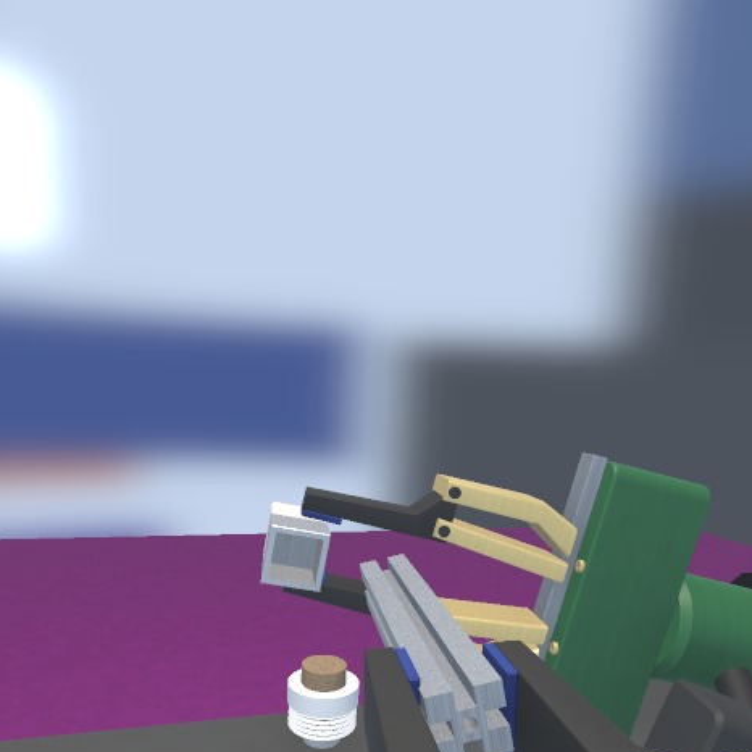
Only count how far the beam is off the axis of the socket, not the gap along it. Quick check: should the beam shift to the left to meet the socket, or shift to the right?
It should shift to the left.
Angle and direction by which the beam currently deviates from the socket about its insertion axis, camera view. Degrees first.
23° counterclockwise
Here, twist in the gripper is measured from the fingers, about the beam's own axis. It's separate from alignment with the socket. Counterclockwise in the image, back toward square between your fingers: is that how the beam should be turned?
No
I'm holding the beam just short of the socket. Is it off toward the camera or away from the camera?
It's off away from the camera.
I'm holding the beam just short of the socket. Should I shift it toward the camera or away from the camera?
I should shift it toward the camera.
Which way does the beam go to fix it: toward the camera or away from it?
Toward the camera, 15.5 mm.
